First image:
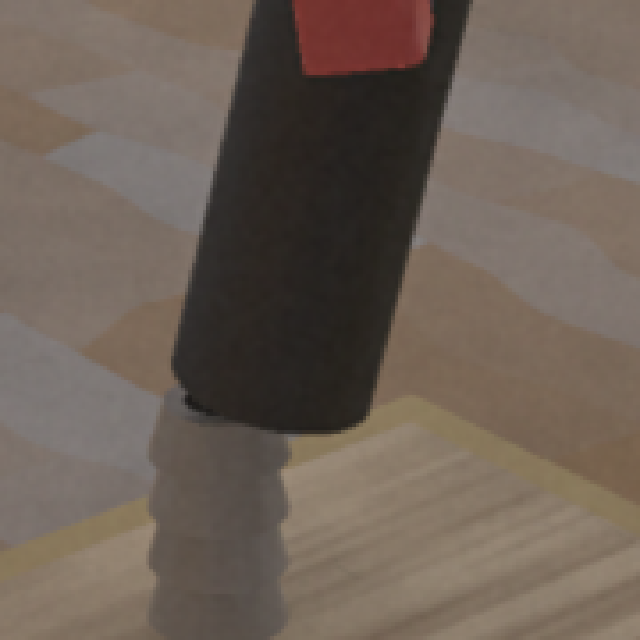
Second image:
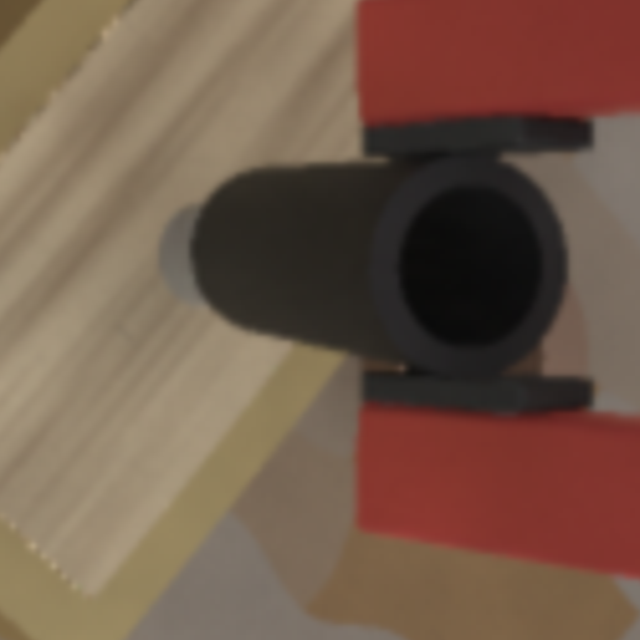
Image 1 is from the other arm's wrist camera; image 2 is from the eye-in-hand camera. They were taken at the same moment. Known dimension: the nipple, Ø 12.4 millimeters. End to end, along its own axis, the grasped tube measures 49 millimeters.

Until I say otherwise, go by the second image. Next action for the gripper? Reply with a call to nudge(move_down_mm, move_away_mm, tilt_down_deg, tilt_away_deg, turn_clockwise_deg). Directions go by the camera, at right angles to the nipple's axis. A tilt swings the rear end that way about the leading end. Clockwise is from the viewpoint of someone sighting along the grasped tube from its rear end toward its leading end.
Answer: nudge(0.6, 4.4, -1, 12, 0)
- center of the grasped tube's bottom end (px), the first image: (270, 386)
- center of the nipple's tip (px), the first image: (219, 400)
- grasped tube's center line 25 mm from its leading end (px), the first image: (335, 114)
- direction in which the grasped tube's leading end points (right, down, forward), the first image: [-0.21, 0.95, 0.22]
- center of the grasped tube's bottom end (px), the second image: (269, 250)
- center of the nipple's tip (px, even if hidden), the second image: (295, 256)
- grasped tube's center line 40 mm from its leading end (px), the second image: (425, 263)
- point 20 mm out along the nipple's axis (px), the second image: (403, 258)
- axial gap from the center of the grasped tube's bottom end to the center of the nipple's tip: 2 mm
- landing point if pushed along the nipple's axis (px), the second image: (259, 250)
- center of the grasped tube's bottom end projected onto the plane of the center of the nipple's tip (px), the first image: (269, 407)
